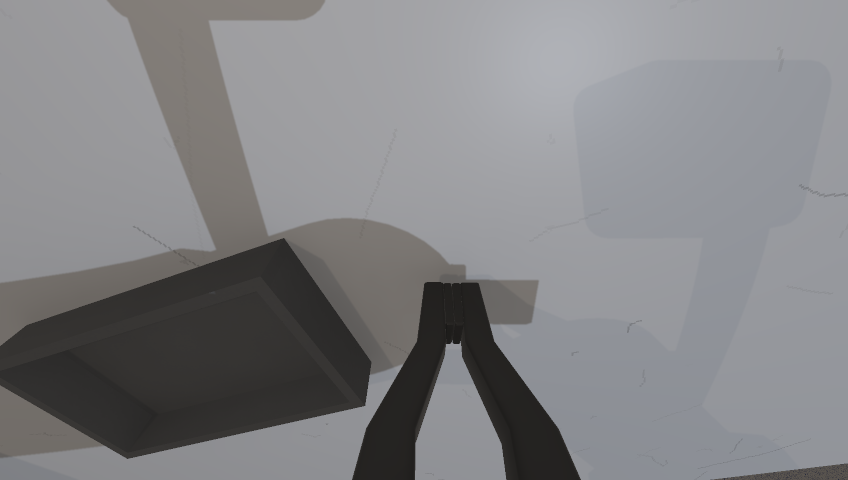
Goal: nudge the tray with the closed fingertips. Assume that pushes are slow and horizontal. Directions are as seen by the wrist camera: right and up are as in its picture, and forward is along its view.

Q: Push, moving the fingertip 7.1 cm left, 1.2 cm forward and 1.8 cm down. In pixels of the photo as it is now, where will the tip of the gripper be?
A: (243, 341)

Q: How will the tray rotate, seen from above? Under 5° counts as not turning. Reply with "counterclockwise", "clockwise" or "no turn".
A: no turn

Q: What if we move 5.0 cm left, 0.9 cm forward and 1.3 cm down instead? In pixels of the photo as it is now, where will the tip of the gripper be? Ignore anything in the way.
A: (301, 326)

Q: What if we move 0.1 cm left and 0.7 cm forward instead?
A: (444, 290)

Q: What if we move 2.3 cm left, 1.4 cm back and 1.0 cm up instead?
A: (370, 264)
